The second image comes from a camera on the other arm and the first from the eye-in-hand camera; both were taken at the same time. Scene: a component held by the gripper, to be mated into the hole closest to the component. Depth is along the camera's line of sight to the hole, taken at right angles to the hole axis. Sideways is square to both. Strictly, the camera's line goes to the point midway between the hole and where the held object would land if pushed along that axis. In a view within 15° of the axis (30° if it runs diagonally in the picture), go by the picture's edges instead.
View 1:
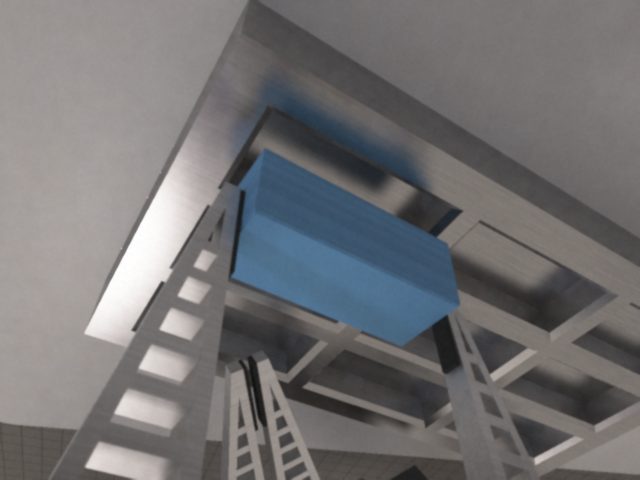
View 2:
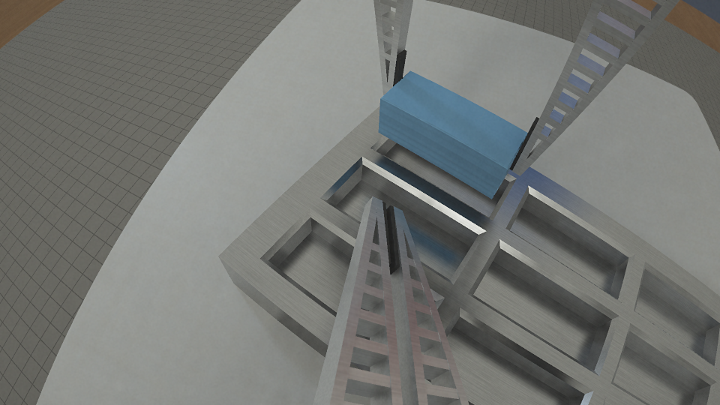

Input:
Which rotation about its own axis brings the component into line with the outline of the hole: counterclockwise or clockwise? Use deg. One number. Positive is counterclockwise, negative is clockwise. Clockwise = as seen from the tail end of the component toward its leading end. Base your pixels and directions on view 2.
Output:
1

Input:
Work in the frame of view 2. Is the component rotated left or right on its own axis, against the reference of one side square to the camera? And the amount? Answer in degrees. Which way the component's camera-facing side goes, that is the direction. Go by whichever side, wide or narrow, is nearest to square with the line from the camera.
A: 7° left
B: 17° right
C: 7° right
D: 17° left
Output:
D

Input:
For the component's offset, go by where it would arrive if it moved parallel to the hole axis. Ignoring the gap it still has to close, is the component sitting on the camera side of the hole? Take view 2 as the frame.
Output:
Yes

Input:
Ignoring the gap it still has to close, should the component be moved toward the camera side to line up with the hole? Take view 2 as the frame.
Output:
No

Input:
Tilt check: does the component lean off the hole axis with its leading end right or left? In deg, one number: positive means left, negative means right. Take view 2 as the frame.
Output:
-1

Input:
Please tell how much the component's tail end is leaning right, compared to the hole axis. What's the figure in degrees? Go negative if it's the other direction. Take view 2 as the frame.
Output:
-1

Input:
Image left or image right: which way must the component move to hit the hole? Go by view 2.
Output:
Image right

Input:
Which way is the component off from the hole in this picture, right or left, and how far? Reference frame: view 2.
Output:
Left, 2 mm

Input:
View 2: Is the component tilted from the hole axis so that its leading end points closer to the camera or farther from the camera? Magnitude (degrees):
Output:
Farther, 5°

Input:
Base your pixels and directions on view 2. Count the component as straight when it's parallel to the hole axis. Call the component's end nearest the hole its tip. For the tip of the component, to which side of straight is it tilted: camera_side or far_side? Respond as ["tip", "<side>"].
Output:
["tip", "far_side"]
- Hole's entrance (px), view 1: (343, 199)
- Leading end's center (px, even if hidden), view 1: (338, 224)
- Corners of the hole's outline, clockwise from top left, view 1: (272, 115), (453, 212), (399, 266), (227, 186)
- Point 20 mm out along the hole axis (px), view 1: (348, 250)
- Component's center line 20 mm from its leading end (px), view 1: (338, 285)
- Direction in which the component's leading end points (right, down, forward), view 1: [0.03, -0.71, 0.70]
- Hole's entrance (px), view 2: (445, 163)
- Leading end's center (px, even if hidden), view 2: (446, 148)
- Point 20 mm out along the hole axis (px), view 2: (456, 130)
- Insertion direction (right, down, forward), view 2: [-0.06, 0.58, 0.82]
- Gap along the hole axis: 1.0 cm
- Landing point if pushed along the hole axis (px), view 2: (441, 163)
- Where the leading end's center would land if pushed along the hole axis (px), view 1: (336, 201)

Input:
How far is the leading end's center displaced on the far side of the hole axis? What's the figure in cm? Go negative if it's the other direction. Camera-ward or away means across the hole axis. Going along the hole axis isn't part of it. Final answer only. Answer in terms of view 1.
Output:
0.0
